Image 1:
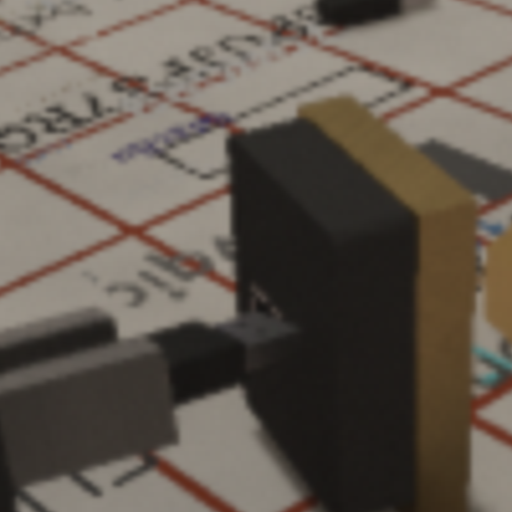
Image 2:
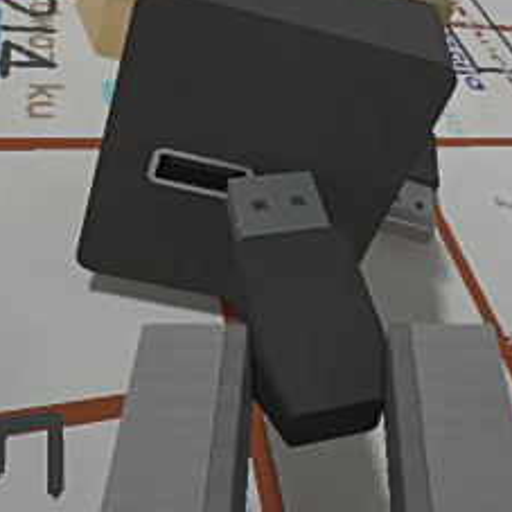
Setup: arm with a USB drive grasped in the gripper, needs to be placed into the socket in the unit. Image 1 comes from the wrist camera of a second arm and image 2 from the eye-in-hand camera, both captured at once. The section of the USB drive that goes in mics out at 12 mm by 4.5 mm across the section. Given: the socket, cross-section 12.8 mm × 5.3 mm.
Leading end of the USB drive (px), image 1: (279, 331)
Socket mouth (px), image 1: (267, 316)
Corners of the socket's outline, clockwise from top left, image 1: (251, 286), (281, 321), (282, 347), (253, 312)
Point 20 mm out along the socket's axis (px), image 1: (158, 345)
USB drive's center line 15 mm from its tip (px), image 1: (206, 355)
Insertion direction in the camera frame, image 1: [0.94, -0.26, 0.23]
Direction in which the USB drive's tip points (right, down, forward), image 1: [0.83, -0.27, 0.48]
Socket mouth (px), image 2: (200, 174)
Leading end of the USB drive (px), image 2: (268, 185)
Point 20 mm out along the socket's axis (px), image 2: (176, 300)
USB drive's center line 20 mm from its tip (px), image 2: (302, 305)
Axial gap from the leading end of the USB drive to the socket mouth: 2 mm
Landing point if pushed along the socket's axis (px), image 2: (269, 176)
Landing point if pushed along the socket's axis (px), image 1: (289, 329)
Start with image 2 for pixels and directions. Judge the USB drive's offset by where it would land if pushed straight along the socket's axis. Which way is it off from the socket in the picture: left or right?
Right
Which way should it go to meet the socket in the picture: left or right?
Left
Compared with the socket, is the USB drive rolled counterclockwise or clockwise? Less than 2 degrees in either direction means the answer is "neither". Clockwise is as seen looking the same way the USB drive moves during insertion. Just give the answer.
Counterclockwise
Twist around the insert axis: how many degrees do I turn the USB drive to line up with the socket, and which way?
10°, clockwise
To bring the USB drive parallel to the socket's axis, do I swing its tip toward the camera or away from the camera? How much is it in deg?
Toward, 5 degrees
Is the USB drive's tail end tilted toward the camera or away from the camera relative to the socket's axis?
Toward
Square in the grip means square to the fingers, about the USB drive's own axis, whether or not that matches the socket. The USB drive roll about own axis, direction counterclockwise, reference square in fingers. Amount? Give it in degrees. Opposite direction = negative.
-8
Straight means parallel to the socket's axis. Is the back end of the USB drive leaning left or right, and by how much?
Right, 15°
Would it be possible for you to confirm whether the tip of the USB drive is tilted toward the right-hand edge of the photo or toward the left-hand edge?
It is tilted toward the left-hand edge.
